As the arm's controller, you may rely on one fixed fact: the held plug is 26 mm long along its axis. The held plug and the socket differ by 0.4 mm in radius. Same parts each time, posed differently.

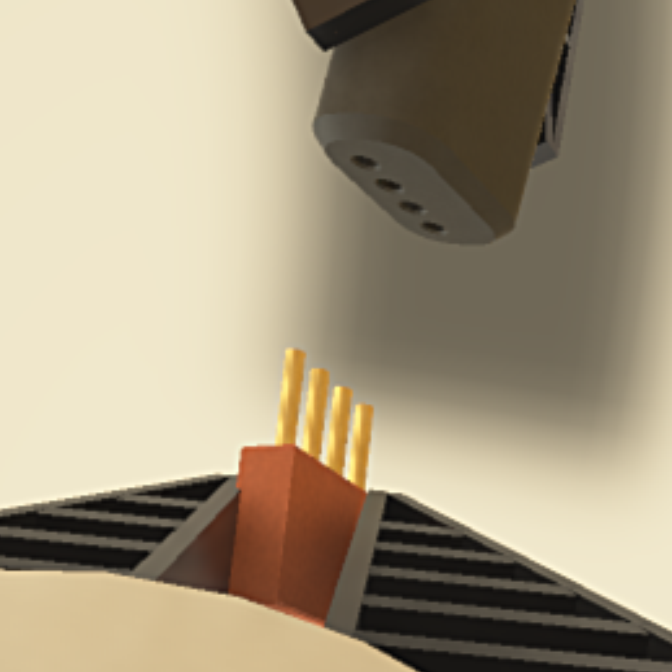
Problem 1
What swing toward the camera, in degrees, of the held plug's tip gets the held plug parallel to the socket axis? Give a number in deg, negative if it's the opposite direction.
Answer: 7.9
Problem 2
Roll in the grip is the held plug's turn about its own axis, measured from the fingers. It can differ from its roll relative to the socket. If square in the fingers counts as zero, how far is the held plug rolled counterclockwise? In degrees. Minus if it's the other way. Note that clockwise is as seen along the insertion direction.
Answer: 26.5
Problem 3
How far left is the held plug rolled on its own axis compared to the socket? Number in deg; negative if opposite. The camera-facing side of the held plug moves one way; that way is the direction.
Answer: -3.7
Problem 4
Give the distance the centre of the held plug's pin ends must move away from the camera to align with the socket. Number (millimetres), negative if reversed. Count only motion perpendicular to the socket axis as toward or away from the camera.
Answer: 5.1
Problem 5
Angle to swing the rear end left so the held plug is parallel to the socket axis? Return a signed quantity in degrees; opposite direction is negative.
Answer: 8.3
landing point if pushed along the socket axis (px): (388, 174)
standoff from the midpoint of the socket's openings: 22.8 mm

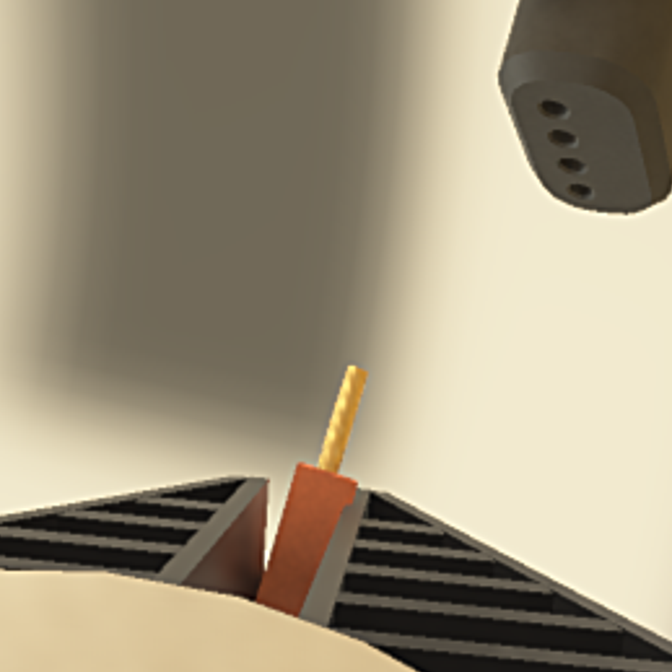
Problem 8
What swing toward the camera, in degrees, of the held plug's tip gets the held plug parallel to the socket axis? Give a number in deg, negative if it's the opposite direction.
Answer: -6.5
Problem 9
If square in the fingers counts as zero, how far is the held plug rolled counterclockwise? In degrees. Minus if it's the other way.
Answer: -5.9
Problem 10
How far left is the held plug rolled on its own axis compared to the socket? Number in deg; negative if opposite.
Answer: -26.0
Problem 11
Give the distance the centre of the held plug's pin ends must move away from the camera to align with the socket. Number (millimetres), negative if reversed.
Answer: -4.5
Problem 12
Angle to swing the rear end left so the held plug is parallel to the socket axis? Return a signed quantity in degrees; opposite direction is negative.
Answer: -0.7
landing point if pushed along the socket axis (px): (427, 130)
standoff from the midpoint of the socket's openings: 28.4 mm

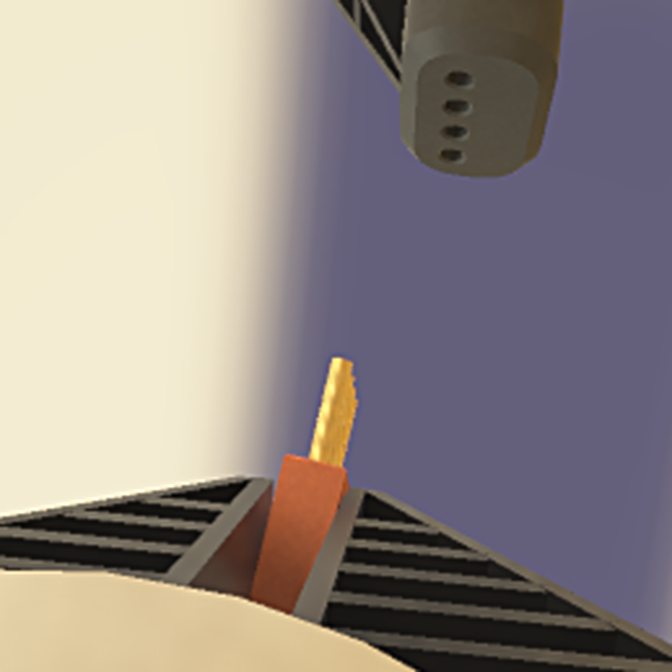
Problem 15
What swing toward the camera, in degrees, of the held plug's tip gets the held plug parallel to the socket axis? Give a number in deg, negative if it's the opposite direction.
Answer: -5.6
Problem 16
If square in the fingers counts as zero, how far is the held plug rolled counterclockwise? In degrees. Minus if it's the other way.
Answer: 0.3
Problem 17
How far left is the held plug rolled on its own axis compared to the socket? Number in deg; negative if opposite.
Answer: 0.0
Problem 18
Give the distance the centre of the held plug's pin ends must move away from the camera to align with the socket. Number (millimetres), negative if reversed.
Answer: 0.4
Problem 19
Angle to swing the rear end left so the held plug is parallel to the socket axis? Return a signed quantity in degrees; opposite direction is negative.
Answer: -7.3
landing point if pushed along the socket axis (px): (375, 108)
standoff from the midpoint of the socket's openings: 30.2 mm

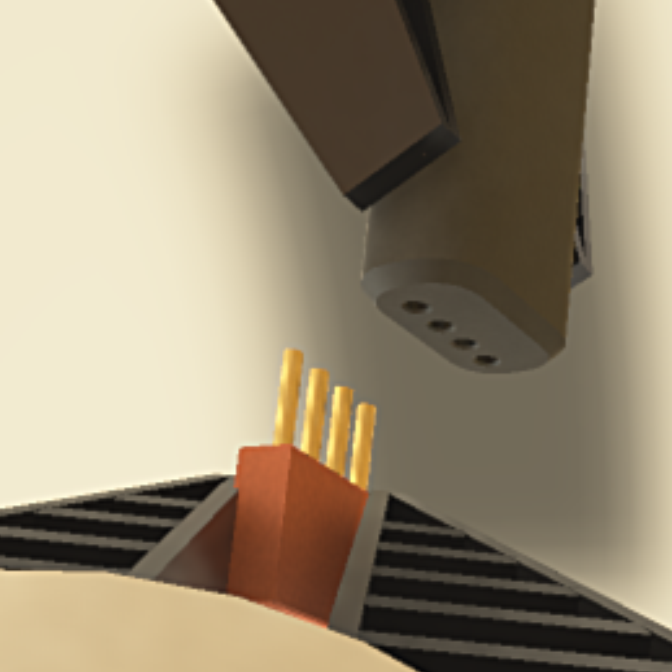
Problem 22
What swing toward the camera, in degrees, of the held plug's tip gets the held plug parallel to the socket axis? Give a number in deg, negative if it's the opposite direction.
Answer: 0.0
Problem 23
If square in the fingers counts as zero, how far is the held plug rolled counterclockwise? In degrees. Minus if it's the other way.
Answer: 28.3
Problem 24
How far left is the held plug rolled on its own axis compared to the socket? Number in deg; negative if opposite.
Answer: -6.0
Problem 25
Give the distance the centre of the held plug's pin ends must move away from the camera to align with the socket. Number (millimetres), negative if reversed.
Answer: 7.1
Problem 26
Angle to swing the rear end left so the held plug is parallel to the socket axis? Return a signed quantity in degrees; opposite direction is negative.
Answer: 0.0
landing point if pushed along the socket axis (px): (341, 294)
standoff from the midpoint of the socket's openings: 9.6 mm

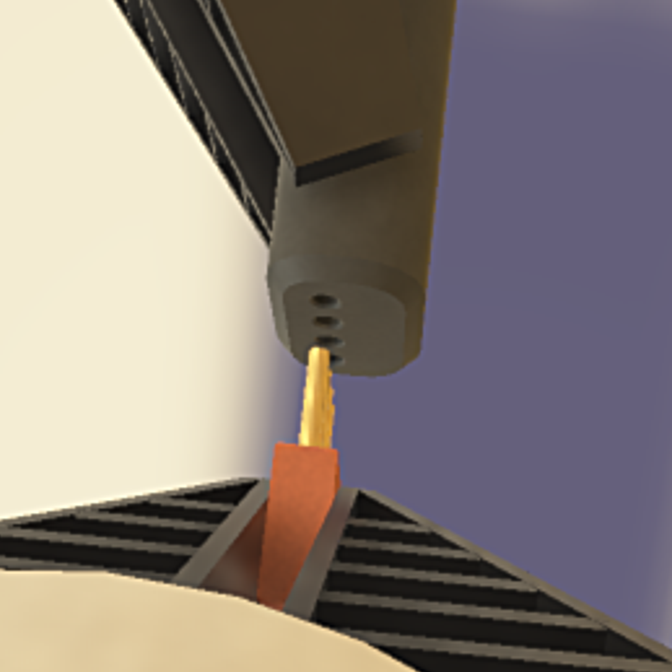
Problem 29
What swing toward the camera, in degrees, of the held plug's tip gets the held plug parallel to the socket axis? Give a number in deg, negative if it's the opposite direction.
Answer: 0.0
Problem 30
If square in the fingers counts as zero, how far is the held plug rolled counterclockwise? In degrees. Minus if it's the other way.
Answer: 0.0
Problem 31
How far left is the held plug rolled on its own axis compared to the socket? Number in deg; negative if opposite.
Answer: 0.0
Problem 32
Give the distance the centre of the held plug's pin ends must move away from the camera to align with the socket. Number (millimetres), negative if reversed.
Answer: 0.0
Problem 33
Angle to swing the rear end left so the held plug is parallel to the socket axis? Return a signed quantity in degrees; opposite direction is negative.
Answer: 0.0
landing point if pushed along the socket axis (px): (328, 332)
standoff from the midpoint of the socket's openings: 5.3 mm

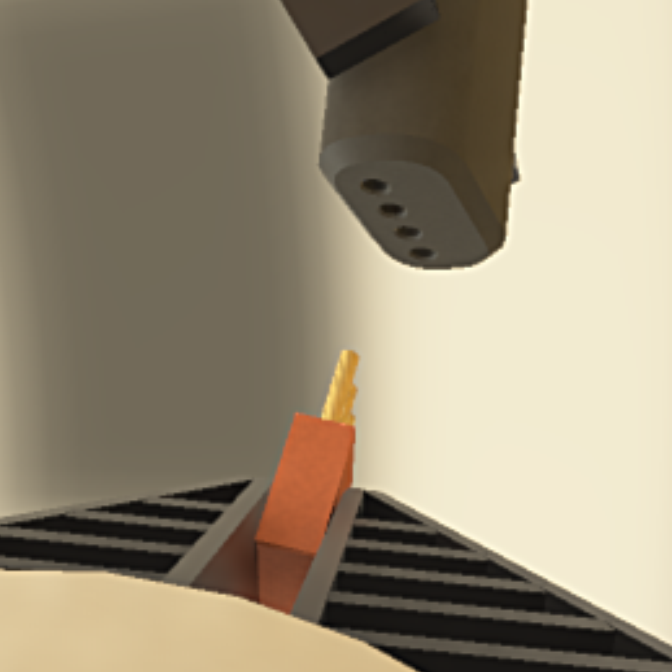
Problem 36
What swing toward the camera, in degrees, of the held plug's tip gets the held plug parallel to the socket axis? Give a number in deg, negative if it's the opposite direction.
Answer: 18.7
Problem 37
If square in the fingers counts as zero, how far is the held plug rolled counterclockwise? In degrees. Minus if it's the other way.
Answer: -1.2
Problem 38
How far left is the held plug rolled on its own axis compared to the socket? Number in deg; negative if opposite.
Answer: -21.0
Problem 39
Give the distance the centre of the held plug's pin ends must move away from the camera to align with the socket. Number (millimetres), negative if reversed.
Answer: -1.8
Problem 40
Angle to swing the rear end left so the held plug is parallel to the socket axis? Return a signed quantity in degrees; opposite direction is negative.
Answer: -8.2
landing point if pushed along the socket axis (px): (366, 225)
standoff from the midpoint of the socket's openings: 20.6 mm

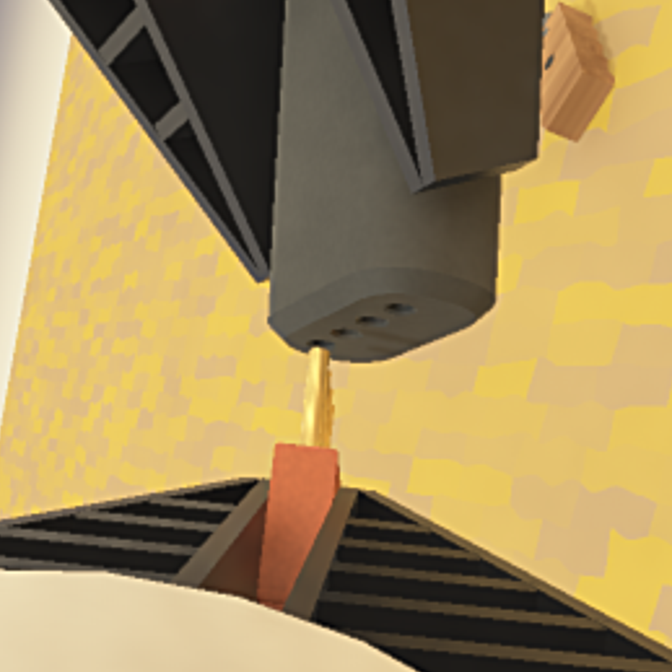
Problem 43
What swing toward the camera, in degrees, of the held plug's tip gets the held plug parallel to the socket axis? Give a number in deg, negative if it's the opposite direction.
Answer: 5.0
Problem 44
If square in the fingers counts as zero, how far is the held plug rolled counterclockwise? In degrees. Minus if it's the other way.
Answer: 0.0
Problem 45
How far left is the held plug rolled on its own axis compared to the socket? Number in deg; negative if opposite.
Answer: 31.9
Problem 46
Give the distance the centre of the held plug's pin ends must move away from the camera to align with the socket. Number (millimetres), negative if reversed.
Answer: -6.2
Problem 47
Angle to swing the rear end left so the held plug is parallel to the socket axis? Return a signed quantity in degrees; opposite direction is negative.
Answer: -3.1
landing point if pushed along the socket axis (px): (325, 343)
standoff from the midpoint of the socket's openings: 3.9 mm

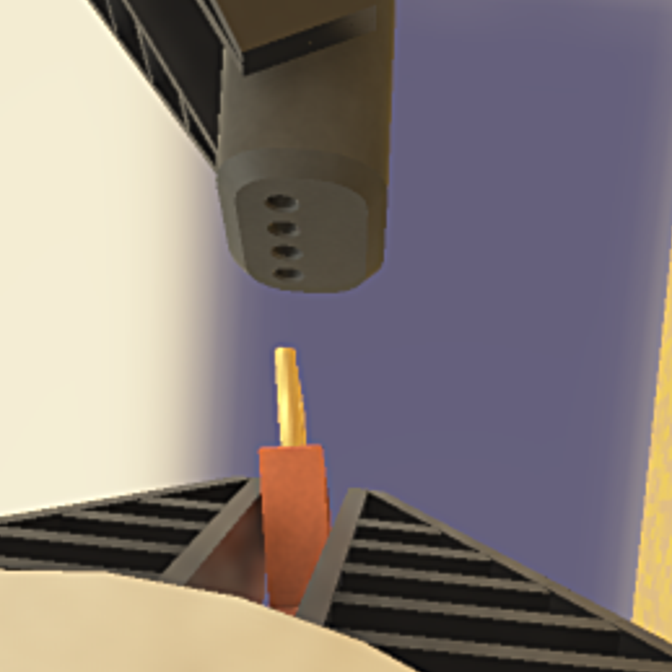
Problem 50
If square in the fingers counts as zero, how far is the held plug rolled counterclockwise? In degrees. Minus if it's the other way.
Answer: -0.1
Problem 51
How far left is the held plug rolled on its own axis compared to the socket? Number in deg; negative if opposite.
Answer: 1.3
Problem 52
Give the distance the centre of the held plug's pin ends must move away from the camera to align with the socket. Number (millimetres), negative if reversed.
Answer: -9.5
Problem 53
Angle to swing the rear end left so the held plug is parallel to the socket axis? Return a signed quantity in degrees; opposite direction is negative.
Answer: 6.6
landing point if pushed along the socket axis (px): (294, 283)
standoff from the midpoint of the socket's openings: 10.5 mm
